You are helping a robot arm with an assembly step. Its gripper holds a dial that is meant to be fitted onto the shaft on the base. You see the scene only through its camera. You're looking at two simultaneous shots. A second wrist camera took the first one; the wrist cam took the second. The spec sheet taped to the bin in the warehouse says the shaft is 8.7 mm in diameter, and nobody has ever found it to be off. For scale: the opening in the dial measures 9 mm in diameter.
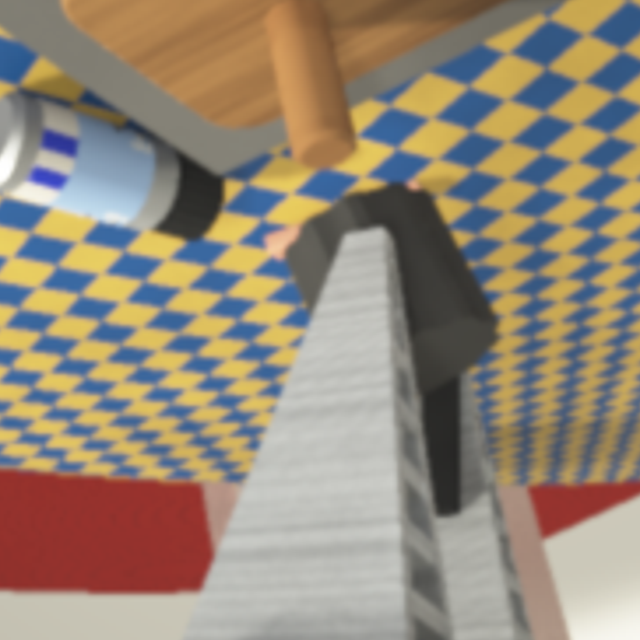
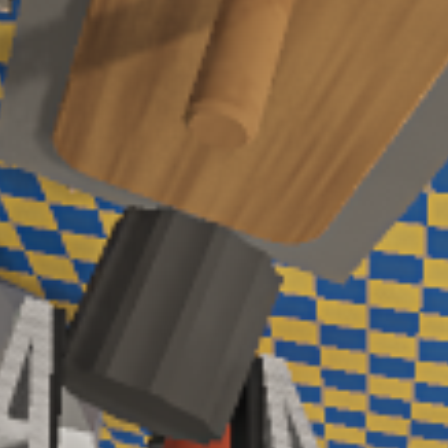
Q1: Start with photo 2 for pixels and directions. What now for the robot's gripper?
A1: Tilt the dial's rear end 5.2° to the right and 9.4° toward the viewer, pivoting on its leading end. Shift the dial 0.2 cm to the left and 0.3 cm toward the viewer. Then push it straight on.
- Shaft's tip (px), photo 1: (326, 154)
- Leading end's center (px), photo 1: (359, 232)
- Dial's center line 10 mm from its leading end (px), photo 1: (392, 300)
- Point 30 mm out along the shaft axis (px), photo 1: (375, 365)
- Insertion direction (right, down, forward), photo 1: [-0.22, -0.78, 0.59]
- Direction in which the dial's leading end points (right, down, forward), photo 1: [-0.40, -0.72, 0.56]
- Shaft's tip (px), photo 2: (218, 131)
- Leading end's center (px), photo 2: (198, 250)
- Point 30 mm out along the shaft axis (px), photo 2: (146, 363)
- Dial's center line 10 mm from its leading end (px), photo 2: (165, 332)
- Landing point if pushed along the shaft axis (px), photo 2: (228, 150)
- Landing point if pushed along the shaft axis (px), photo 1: (337, 139)
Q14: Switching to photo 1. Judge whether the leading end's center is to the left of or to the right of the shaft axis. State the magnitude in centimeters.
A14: 0.2 cm right
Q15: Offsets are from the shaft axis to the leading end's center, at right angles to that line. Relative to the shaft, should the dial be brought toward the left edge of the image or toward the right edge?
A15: It should be brought toward the left edge.
